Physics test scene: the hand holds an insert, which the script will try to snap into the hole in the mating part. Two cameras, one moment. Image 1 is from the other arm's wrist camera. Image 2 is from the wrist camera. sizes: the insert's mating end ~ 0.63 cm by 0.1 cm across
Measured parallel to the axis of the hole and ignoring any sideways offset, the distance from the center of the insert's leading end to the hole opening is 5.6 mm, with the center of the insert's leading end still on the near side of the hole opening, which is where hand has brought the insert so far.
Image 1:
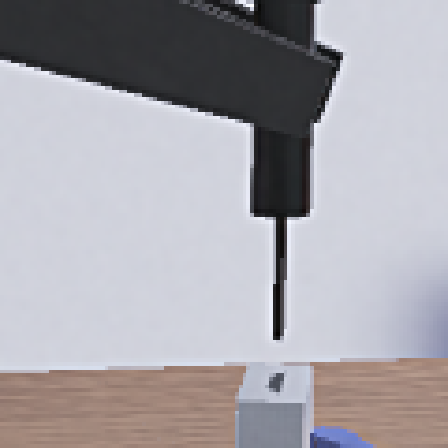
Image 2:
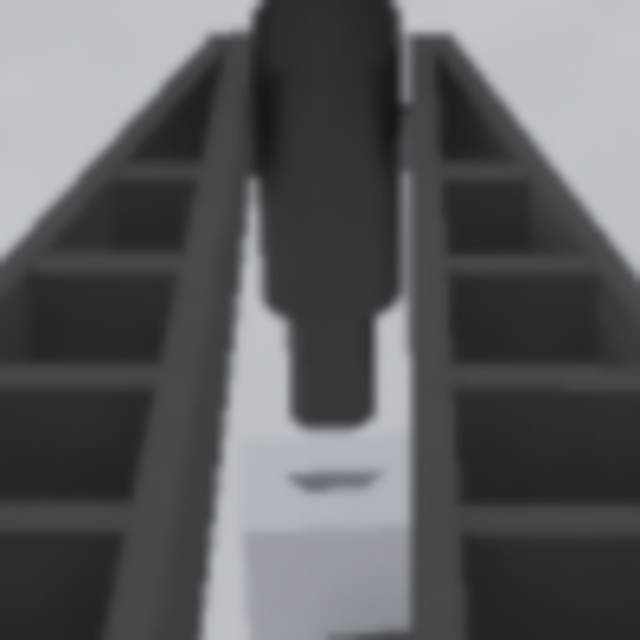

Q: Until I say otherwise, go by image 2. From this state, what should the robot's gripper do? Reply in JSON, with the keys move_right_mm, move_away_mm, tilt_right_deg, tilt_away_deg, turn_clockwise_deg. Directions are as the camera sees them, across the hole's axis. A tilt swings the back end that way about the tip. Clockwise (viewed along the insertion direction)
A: {"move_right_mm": 0.0, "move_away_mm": -0.2, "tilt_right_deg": 0, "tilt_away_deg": 0, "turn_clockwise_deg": 0}
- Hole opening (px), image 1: (275, 382)
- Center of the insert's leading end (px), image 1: (278, 333)
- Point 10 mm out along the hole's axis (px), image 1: (277, 294)
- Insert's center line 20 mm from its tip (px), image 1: (282, 155)
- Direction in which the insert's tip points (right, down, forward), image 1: [-0.02, 0.99, 0.14]
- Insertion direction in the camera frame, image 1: [-0.02, 0.99, 0.14]
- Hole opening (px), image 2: (335, 480)
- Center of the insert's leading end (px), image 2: (333, 425)
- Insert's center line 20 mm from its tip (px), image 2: (330, 218)
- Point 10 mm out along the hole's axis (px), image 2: (333, 384)
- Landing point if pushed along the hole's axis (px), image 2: (334, 478)
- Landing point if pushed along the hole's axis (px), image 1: (277, 382)
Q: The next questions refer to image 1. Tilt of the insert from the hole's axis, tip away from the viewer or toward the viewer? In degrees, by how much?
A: 0°
